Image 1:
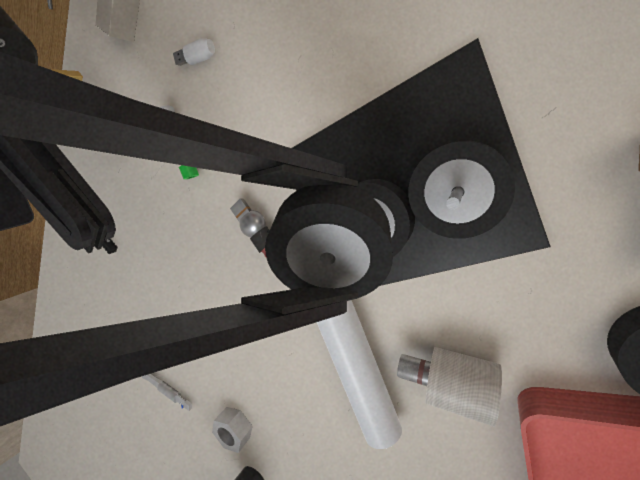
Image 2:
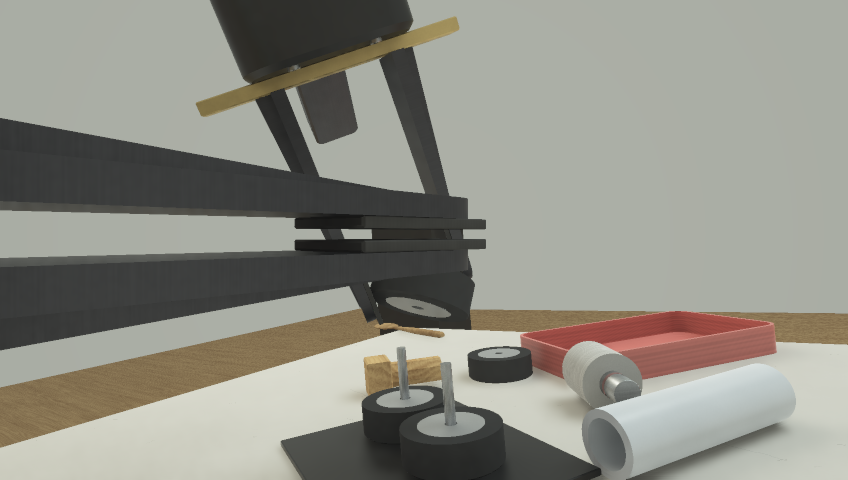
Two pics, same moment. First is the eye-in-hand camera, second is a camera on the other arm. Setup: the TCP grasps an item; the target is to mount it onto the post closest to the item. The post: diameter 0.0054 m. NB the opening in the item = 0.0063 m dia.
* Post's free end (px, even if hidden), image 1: [349, 238]
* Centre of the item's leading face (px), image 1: [331, 233]
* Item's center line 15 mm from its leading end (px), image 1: [328, 255]
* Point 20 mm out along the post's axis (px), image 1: [334, 250]
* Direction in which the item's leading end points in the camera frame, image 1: [0.12, -0.60, 0.79]
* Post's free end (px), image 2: [445, 363]
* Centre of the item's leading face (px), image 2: [417, 307]
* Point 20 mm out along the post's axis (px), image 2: [442, 322]
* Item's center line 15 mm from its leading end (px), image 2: [424, 279]
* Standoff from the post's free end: 28 mm
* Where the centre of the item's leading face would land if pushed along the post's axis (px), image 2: [422, 364]
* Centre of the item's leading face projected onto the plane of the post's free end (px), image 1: [354, 218]
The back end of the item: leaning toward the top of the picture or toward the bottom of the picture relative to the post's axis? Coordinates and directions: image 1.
Down
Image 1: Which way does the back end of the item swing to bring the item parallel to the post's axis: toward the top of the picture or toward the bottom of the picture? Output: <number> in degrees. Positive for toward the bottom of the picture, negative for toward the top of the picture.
-18
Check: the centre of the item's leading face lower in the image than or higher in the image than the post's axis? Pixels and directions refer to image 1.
Higher
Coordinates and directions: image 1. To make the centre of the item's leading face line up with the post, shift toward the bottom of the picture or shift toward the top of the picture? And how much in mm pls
Down, 11 mm
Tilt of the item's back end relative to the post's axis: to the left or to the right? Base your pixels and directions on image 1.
Right
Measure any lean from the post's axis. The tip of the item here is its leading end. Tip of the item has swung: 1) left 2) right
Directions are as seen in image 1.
1
